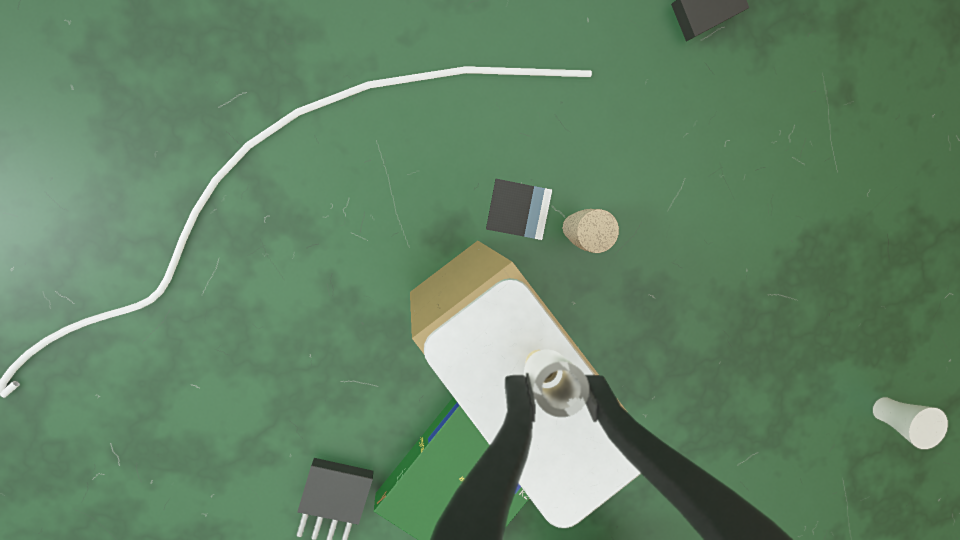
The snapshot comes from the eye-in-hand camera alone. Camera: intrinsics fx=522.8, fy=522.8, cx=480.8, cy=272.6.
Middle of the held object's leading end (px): [546, 372]
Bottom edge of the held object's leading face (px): [546, 395]
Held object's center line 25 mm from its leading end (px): [560, 388]
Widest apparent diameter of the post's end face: 23 px
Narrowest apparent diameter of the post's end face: 23 px
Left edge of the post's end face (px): [534, 371]
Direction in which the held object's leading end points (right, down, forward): [0.00, 0.04, 1.00]
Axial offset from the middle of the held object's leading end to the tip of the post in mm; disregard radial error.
Can't tell exactly when looking along the axis: probably 0 to 14 mm. A side view would help.
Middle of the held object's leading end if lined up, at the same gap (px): [546, 372]
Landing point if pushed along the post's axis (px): [545, 371]
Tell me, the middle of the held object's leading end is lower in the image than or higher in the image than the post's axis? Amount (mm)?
0 mm
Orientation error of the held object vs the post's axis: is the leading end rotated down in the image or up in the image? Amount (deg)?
0°
